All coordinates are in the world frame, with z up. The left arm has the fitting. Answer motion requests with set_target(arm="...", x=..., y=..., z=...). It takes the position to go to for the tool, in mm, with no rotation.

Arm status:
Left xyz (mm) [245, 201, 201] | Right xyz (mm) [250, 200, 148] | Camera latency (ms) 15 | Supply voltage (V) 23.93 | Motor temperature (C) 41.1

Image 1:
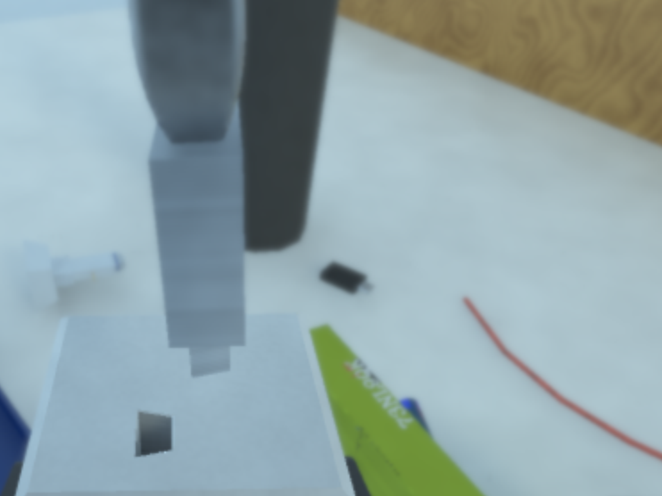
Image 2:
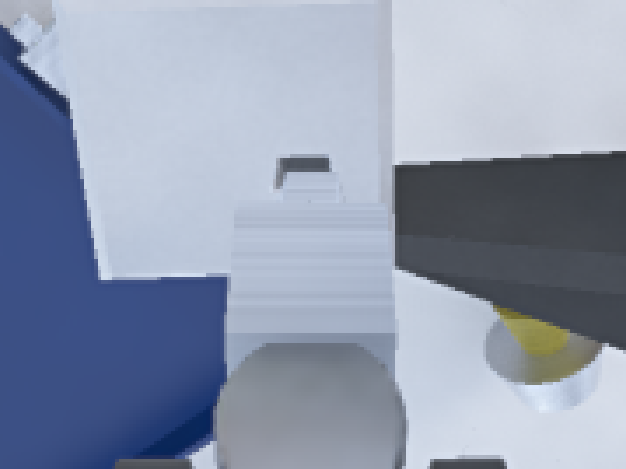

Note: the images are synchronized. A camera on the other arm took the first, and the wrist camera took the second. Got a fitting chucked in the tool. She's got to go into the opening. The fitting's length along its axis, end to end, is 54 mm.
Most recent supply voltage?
23.93 V
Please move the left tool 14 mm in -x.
set_target(arm="left", x=231, y=201, z=201)
